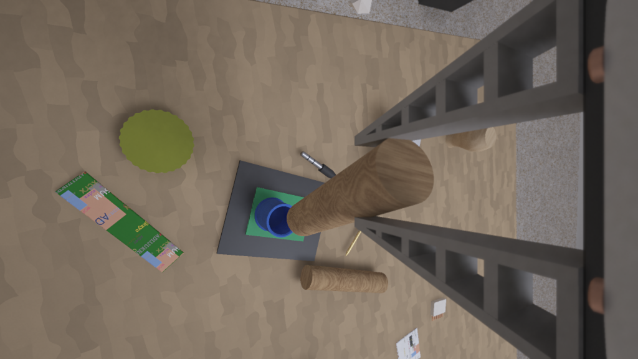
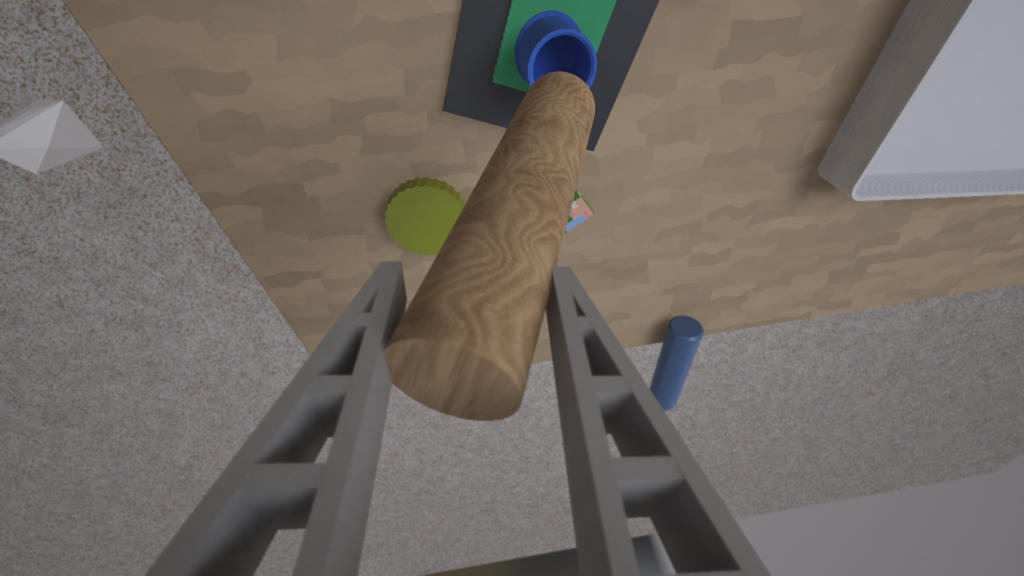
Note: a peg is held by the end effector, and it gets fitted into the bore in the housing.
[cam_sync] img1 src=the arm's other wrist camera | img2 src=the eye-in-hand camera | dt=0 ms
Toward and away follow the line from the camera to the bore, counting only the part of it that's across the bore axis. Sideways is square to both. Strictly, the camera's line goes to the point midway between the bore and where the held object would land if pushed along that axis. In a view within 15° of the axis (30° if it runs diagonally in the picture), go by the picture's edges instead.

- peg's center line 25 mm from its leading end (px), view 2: (546, 141)
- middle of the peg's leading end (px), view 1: (303, 218)
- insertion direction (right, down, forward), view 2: [-0.13, -0.67, 0.73]
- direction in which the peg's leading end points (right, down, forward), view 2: [0.23, -0.71, 0.66]
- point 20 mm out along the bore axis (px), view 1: (291, 225)
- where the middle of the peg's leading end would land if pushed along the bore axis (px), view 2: (538, 74)
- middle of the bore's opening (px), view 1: (283, 220)
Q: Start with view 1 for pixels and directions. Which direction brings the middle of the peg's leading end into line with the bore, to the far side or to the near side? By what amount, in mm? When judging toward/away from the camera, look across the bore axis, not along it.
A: 7 mm to the far side
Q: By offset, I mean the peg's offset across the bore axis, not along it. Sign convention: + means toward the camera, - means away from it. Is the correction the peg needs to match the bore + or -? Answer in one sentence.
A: The correction is -.
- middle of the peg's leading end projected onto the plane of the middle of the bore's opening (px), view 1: (281, 209)
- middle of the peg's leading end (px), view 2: (559, 109)
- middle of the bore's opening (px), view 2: (562, 69)
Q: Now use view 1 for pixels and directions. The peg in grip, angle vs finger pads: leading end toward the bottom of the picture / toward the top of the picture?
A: down
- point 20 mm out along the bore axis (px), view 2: (572, 82)
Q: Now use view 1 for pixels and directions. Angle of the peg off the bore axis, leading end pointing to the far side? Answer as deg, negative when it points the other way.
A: 15.6
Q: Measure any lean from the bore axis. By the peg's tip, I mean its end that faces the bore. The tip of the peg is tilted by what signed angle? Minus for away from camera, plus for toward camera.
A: -15.6°
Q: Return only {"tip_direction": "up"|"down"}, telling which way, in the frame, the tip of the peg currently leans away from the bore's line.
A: {"tip_direction": "down"}
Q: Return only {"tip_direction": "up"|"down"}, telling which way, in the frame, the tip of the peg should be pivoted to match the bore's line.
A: {"tip_direction": "up"}
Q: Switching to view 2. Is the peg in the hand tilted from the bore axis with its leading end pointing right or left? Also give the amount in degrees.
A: 20.8° right
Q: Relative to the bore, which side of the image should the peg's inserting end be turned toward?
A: Left
